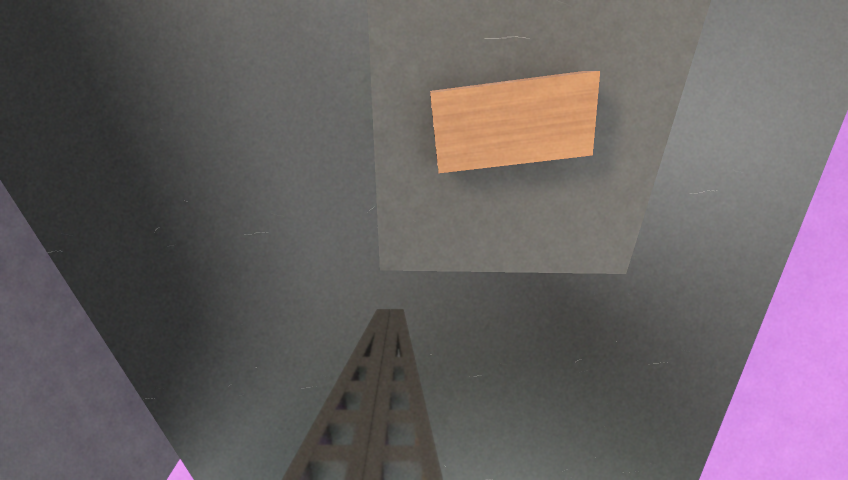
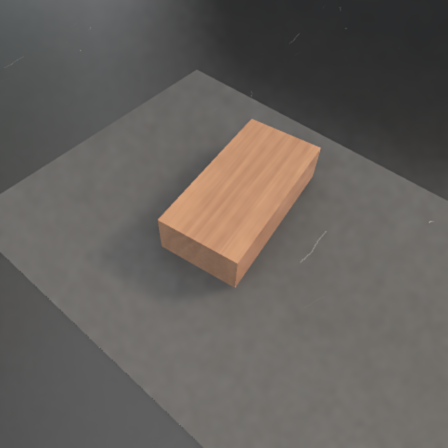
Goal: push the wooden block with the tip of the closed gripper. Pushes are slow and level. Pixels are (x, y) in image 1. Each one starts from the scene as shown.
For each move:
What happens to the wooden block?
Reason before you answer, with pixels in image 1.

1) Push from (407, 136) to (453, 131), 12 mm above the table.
Center of mass: (510, 122)
Looking along the push, its line passes 1 mm right of the center of mass.
That leaves almost no lever to turn it.
Answer: It slides along with almost no turn.

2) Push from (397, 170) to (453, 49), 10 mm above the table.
Center of mass: (510, 122)
Looking along the push, its line passes 54 mm left of the center of mass.
Pushing on the left turns it clockwise.
Answer: It slides, and turns clockwise by about 25° (seen from above).

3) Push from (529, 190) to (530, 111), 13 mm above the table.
Center of mass: (510, 122)
Looking along the push, its line passes 13 mm right of the center of mass.
Pushing on the right turns it counterclockwise.
Answer: It slides, and turns counterclockwise by about 25° (seen from above).

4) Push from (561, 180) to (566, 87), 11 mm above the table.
Center of mass: (510, 122)
Looking along the push, its line passes 37 mm right of the center of mass.
Pushing on the right turns it counterclockwise.
Answer: It slides, and turns counterclockwise by about 35° (seen from above).

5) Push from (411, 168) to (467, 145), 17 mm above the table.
Center of mass: (510, 122)
Looking along the push, its line passes 2 mm right of the center of mass.
That leaves almost no lever to turn it.
Answer: It slides along with almost no turn.
